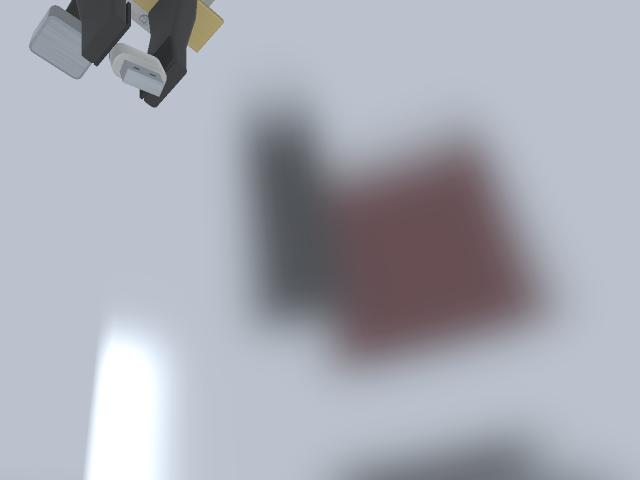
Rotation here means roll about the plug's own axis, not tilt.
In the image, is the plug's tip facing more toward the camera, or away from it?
Toward
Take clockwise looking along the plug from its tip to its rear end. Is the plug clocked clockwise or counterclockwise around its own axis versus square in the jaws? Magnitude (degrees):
Counterclockwise, 15 degrees
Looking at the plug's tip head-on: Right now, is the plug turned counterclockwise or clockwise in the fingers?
Counterclockwise
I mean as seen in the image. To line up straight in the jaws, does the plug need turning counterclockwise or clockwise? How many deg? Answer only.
Clockwise, 15 degrees
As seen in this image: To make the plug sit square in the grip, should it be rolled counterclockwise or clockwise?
Clockwise
